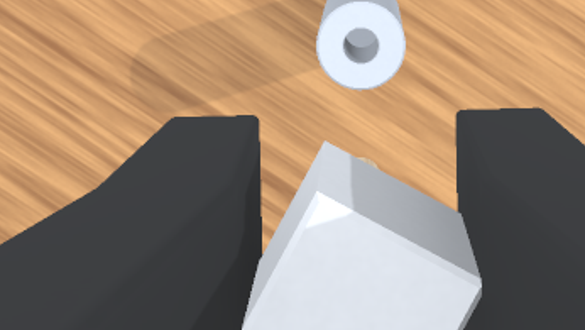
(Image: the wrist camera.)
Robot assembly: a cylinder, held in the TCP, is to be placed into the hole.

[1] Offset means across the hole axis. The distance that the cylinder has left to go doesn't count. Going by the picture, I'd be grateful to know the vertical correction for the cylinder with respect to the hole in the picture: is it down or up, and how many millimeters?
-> Up, 2.4 mm
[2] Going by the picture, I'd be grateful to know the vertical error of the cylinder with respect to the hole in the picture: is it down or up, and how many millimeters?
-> Down, 2.4 mm
